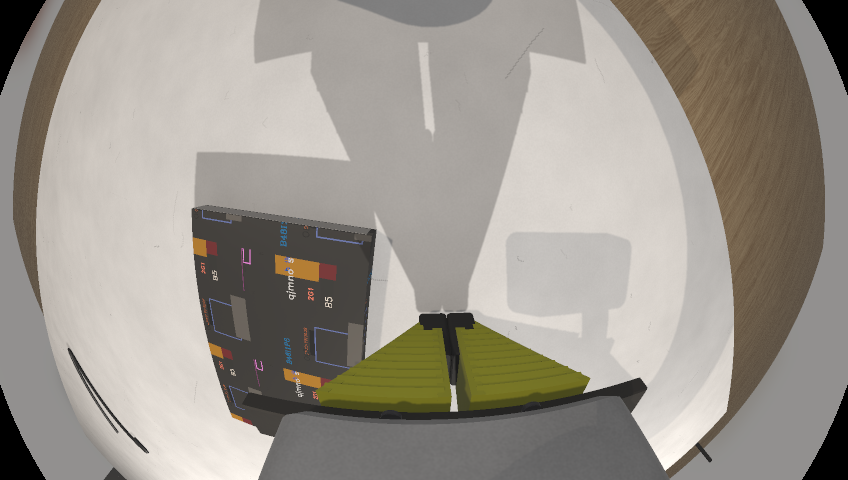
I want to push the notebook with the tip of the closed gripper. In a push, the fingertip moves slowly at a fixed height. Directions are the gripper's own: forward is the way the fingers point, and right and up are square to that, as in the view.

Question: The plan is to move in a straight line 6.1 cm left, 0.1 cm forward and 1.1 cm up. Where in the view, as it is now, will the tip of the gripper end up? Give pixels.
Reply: [297, 300]

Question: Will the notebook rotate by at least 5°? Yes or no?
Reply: Yes

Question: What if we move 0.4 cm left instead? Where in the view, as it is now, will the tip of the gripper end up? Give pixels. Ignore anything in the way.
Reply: [435, 329]

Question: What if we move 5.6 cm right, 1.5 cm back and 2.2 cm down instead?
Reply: [569, 377]
